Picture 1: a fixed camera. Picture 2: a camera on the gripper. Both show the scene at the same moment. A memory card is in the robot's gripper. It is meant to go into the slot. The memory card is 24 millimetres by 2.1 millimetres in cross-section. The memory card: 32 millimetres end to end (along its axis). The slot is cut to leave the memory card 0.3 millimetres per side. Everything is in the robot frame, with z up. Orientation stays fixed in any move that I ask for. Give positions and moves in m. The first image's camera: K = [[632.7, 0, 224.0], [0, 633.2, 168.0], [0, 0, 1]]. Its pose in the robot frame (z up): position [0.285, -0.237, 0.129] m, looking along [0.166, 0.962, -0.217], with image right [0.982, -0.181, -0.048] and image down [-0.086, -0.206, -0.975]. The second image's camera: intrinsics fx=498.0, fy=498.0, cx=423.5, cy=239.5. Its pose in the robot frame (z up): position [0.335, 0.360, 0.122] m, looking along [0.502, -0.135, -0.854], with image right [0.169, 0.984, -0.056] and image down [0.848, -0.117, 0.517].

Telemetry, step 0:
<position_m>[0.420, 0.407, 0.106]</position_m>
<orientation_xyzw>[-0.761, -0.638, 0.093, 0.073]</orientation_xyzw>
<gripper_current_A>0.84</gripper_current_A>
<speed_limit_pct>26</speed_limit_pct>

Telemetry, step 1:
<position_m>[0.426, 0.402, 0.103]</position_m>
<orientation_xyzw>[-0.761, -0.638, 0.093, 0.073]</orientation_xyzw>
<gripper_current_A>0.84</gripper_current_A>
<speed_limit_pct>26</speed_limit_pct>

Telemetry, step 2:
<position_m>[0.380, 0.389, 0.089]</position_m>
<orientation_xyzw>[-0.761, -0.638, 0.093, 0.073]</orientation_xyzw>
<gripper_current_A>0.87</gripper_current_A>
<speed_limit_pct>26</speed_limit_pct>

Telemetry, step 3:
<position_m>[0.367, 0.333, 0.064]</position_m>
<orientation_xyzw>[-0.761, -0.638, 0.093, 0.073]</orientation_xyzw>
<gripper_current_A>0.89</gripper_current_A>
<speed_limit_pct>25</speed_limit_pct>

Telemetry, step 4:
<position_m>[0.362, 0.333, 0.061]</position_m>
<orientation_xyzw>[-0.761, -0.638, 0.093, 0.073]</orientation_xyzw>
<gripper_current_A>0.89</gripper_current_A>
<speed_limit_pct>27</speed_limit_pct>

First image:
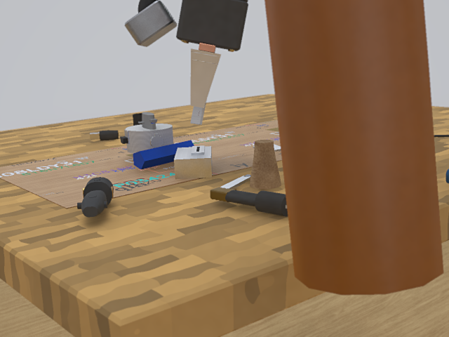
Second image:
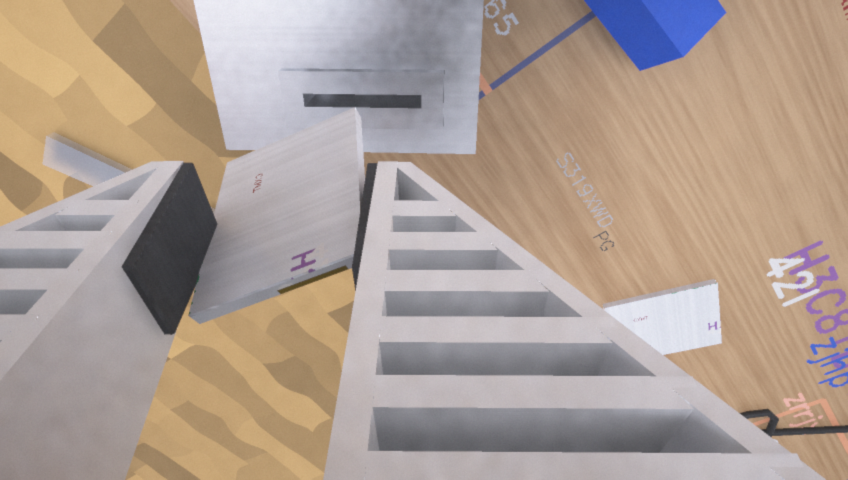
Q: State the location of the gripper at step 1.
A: [0.426, 0.402, 0.103]
